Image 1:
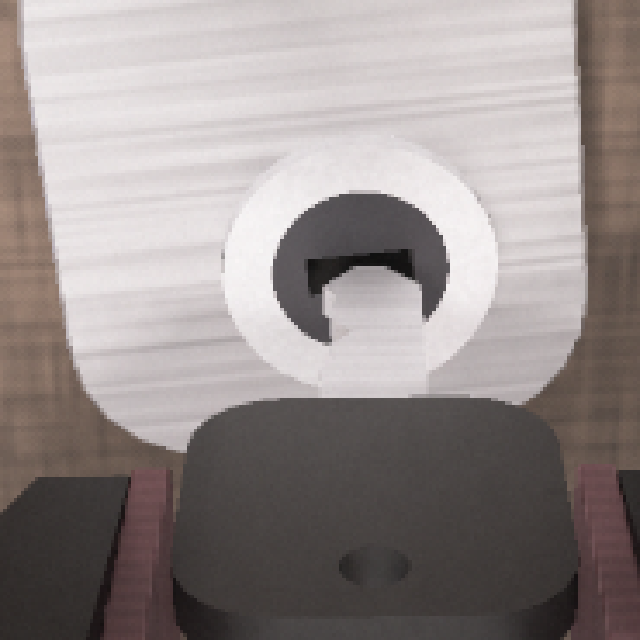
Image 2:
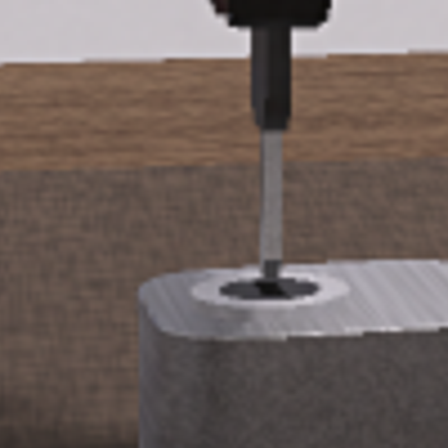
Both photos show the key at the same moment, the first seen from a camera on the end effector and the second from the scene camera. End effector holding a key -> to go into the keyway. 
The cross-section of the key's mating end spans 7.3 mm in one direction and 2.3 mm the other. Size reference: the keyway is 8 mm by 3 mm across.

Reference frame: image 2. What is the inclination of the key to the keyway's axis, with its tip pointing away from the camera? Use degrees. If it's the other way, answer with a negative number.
-5

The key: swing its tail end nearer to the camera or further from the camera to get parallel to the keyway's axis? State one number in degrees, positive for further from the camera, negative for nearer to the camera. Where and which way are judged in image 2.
-5

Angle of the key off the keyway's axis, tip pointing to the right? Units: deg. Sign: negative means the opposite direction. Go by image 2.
0

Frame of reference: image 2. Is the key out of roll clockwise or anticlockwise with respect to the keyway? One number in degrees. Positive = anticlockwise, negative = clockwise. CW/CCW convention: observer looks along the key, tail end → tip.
-4

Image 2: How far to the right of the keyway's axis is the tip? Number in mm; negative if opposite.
+0.1

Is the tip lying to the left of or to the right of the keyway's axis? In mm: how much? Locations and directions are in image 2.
right, 0.1 mm
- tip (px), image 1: (370, 280)
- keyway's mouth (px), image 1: (360, 271)
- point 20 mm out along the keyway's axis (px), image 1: (385, 413)
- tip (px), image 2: (270, 278)
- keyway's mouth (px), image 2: (269, 289)
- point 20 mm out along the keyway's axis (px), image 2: (268, 138)
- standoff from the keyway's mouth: 1.5 mm
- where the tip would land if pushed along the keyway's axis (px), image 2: (270, 290)
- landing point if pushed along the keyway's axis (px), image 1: (368, 270)

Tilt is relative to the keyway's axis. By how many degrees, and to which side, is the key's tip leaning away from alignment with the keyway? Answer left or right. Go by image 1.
4 degrees, right

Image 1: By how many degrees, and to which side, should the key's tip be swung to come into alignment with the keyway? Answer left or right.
4 degrees, left
